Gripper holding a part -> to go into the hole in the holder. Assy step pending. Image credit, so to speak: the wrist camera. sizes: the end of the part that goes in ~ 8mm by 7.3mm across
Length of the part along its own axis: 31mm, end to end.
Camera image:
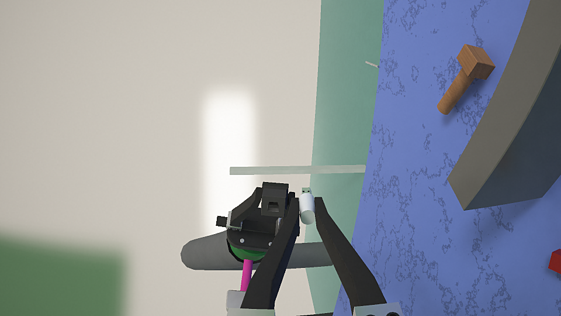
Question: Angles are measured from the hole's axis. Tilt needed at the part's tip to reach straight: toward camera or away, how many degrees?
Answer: Away, 5°

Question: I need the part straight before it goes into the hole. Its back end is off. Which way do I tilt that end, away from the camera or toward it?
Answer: Toward the camera.

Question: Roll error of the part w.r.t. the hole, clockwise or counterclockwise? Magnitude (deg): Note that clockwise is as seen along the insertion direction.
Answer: counterclockwise, 6 degrees

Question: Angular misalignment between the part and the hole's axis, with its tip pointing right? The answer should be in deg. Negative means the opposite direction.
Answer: -1

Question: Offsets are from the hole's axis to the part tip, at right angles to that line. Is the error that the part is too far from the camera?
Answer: No

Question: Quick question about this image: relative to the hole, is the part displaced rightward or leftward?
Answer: It's displaced rightward.
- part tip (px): (305, 191)
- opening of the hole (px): (273, 206)
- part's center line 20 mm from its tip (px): (307, 207)
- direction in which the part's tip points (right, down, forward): [0.03, -0.40, 0.91]
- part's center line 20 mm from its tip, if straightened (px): (306, 204)
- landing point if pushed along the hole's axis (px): (305, 190)
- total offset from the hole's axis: 27.5 mm
